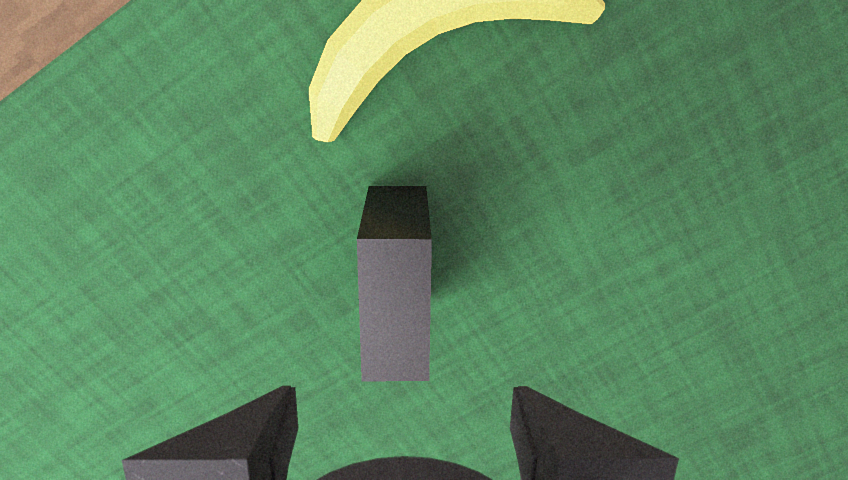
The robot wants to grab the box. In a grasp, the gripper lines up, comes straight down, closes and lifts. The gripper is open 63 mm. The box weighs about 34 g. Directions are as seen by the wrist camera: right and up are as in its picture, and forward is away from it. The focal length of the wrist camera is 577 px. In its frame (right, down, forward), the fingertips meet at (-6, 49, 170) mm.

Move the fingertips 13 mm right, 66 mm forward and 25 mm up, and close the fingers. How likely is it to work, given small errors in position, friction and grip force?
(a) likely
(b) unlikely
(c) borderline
b

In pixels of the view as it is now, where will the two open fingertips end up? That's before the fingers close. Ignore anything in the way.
(365, 298) and (519, 299)

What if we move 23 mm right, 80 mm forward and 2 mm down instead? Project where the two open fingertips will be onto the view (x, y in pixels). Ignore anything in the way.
(391, 358) and (536, 358)

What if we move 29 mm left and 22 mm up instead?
(197, 333) and (412, 334)
